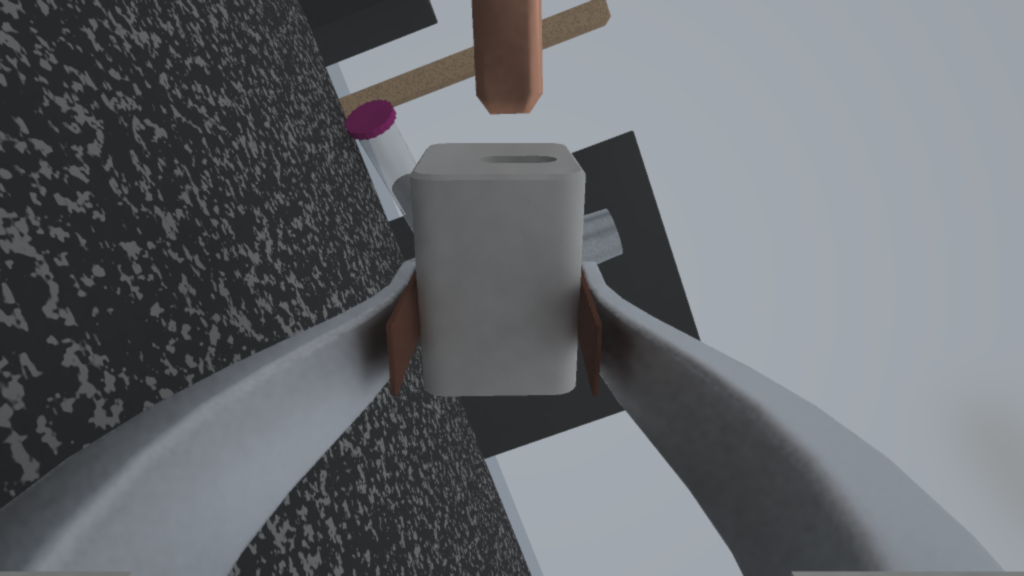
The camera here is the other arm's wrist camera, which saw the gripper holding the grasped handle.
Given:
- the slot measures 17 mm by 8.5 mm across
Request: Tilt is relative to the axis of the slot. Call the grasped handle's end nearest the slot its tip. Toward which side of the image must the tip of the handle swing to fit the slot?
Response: Left
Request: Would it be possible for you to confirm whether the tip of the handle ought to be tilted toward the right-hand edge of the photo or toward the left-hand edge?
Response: It ought to be tilted toward the left-hand edge.
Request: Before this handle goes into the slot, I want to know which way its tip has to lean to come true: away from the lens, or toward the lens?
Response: Away from the lens
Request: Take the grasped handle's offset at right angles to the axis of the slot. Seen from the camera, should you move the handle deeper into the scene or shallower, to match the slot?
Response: Shallower
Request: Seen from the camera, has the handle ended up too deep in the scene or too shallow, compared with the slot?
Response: Too deep
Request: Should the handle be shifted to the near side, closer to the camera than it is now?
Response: Yes
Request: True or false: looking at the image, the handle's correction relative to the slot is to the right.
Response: True
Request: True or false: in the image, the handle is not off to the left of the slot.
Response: False
